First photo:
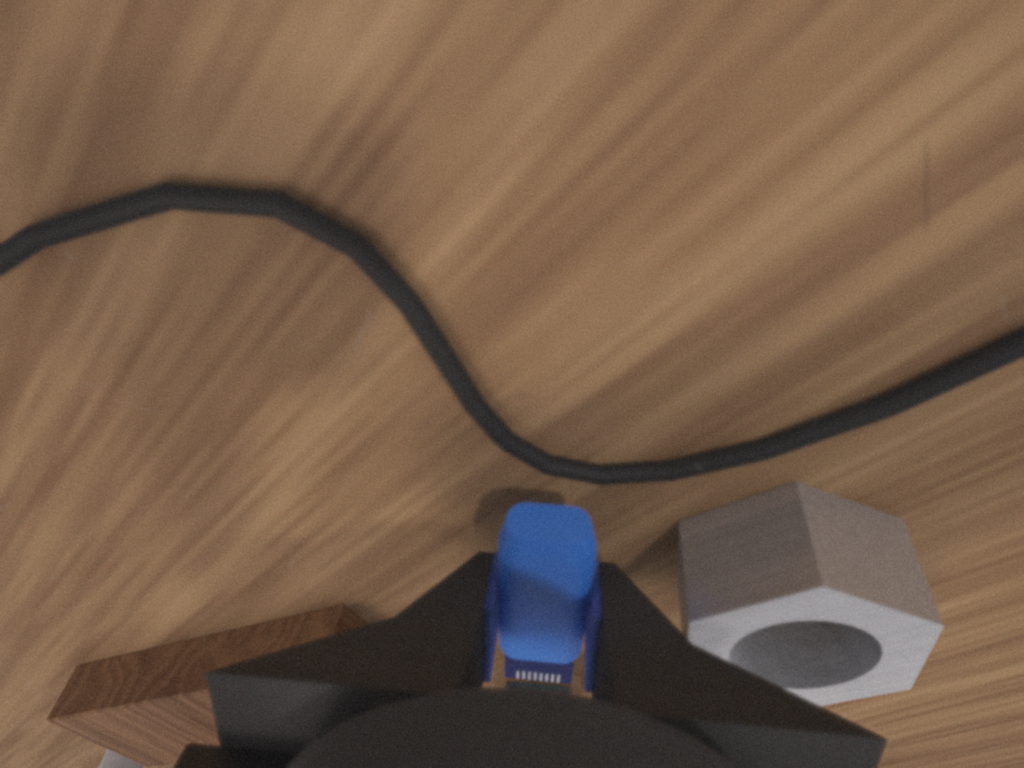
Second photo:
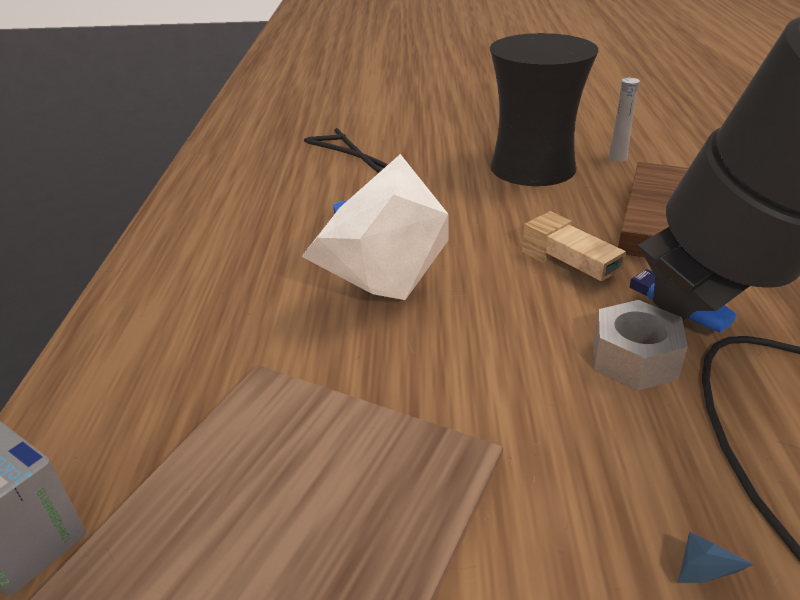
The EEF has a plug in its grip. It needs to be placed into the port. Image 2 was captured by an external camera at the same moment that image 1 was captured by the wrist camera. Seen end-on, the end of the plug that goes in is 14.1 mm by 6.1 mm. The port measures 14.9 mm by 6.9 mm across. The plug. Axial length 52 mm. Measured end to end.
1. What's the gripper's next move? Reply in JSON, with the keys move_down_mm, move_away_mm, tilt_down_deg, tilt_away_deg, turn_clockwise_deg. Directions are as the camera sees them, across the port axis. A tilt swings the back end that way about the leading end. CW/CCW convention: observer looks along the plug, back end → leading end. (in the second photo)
{"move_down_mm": 0.1, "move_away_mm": -0.1, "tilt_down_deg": 0, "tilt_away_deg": 0, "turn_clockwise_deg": 0}
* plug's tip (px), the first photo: (538, 667)
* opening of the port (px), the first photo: (537, 697)
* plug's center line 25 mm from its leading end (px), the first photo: (542, 607)
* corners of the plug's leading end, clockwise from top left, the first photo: (507, 650), (572, 656), (571, 684), (504, 678)
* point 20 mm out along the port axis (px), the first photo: (540, 657)
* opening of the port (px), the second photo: (613, 266)
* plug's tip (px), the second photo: (637, 278)
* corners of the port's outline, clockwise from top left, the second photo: (606, 266), (622, 256), (620, 266), (604, 276)
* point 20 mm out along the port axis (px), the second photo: (644, 281)
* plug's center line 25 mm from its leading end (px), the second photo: (679, 298)
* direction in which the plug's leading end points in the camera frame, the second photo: [-0.63, -0.44, 0.64]
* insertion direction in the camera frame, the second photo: [-0.63, -0.44, 0.64]
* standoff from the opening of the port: 15.5 mm
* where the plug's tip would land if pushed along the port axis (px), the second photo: (613, 266)
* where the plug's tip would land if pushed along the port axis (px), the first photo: (536, 697)
